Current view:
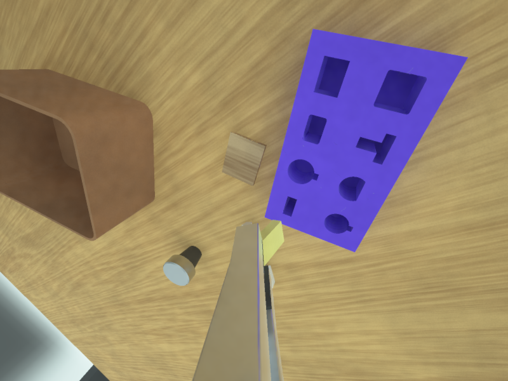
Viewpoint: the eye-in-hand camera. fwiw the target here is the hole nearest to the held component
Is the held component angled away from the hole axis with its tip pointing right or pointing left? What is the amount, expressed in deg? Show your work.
Tip at (278, 230)
10 mm back along its center line: (270, 239)
If it were straight, that would be at (273, 241)
The difference has a component of 3.4 px left
At about 1.82 px/mm, that's 3.4 / 1.82 = 1.9 mm
Its back end leans asin(1.9 / 10) = 11° that way, so its tip points right
Answer: right, 11°
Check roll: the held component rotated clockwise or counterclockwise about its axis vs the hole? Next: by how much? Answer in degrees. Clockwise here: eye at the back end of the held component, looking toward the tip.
counterclockwise, 23°
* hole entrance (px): (289, 206)
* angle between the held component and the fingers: 32°
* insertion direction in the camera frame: [0.36, -0.44, 0.82]
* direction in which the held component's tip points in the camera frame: [0.53, -0.38, 0.76]
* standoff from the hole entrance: 26.2 mm
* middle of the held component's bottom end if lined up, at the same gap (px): (279, 228)
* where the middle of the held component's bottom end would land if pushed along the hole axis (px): (289, 208)
